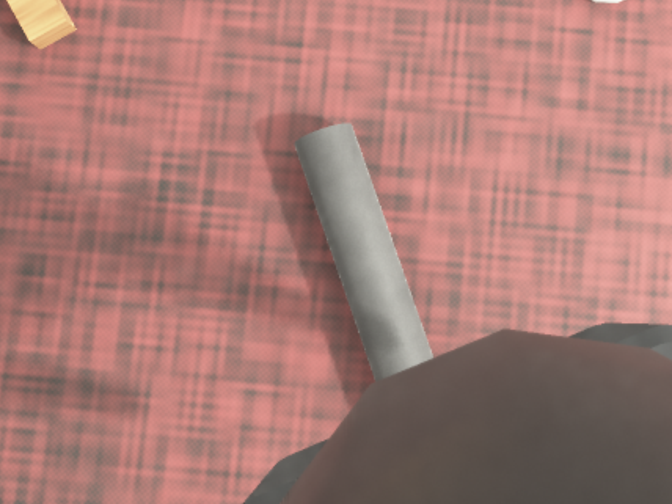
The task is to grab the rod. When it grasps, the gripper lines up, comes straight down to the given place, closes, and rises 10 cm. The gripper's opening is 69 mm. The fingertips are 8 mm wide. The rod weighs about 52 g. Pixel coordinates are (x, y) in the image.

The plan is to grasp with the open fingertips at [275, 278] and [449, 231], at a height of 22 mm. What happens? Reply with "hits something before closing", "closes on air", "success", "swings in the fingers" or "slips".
slips
